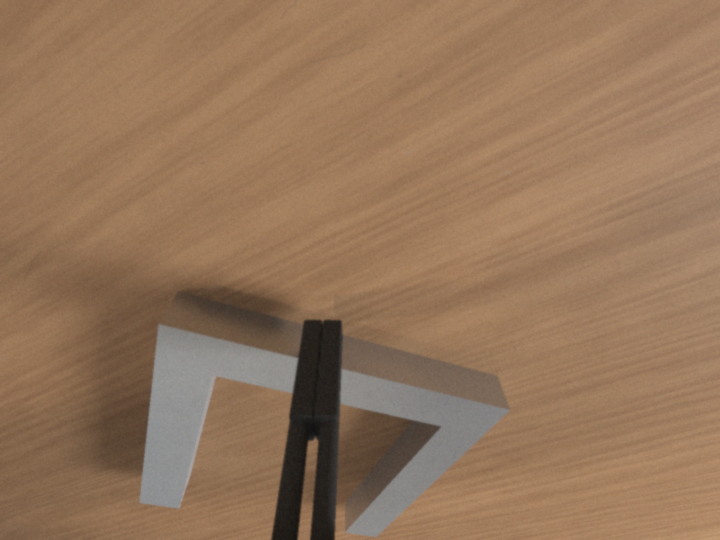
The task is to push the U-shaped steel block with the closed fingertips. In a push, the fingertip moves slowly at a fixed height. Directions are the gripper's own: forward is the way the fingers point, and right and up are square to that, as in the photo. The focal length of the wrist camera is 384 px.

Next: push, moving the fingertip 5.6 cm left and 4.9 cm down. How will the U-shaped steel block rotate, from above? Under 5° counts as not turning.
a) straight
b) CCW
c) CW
b

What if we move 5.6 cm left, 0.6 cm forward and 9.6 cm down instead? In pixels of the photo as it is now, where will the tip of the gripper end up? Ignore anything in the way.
(219, 458)

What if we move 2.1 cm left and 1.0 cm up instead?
(258, 310)

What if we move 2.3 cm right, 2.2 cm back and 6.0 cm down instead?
(385, 482)

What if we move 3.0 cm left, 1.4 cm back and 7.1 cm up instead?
(155, 125)

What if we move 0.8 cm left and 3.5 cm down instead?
(306, 395)
